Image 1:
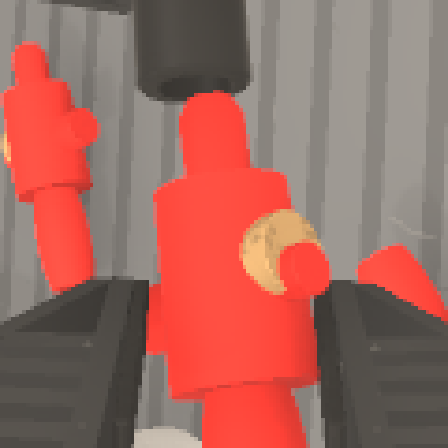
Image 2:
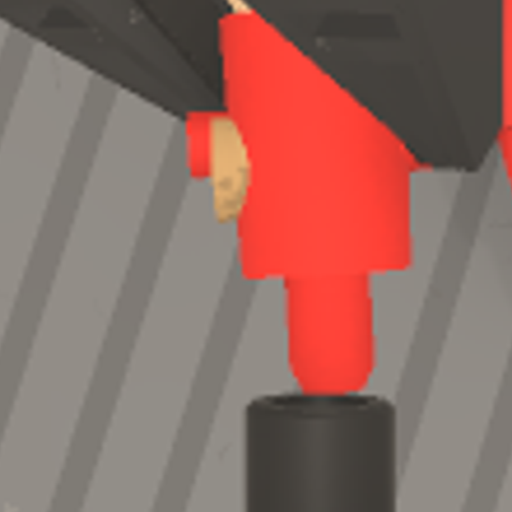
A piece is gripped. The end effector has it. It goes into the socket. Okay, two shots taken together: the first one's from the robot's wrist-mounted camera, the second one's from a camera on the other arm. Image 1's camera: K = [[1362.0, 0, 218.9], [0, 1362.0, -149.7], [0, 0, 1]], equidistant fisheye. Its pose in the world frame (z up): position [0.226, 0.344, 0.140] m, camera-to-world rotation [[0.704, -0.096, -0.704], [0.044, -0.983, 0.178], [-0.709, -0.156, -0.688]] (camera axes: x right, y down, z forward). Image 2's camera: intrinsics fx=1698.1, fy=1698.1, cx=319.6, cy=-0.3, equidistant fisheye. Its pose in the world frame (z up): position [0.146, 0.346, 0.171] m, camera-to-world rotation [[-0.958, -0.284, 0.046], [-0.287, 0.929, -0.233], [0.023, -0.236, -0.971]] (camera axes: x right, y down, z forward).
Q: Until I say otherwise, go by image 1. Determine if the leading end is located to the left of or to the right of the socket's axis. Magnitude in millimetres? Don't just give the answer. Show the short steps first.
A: Leading end at [209, 100], socket at [194, 87]
Gap along the axis ≈ 0.4 mm
Pushed straight in, it lands at [208, 95]
Its miss has a component of 13.7 px right
Scale that way ≈ 11.94 px/mm
Offset = 13.7 / 11.94 = 1.1 mm
Final answer: 1.1 mm right
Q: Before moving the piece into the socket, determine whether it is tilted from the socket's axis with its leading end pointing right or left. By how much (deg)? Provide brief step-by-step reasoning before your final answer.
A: Leading end at [209, 100]
20 mm back along its center line: [239, 332]
If it were straight, that would be at [224, 334]
The difference has a component of 14.4 px right
At about 12.51 px/mm, that's 14.4 / 12.51 = 1.2 mm
Its rear end leans asin(1.2 / 20) = 3° that way, so its leading end points left
Final answer: 3 degrees left
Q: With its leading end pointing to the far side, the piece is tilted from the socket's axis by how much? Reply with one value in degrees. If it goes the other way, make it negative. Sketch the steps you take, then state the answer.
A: If it were straight, the piece would be seen about 73° from end-on
It's seen about 71° from end-on
Its rear end leans 73 - 71 = 2° to the near side, so its leading end points to the far side
Final answer: 2
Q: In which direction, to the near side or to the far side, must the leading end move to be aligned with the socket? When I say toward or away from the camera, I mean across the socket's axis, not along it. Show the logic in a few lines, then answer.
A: Image 1: leading end at [209, 100], socket at [194, 87]
Image 2: leading end at [333, 390], socket at [320, 401]
Let g be the gap along the axis, d the offset away from image 1's camera, and s the offset to the right in image 1
s ≈ 1.1 mm
In image 1 it looks 1.2 mm out along the axis: 0.95 g + 0.3 d = 1.2
In image 2 it looks 0.9 mm across the axis (right is positive): 0.7 d - 0.71 s = 0.9
Solving: g = 0.5 mm, d = 2.4 mm
Final answer: Near side
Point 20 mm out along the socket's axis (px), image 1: [209, 326]
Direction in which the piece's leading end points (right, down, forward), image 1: [-0.12, -0.87, 0.48]
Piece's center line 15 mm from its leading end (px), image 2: [320, 162]
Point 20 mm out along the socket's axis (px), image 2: [320, 90]
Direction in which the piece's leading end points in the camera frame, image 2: [0.06, 0.99, -0.13]
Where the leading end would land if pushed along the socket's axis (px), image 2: [333, 396]
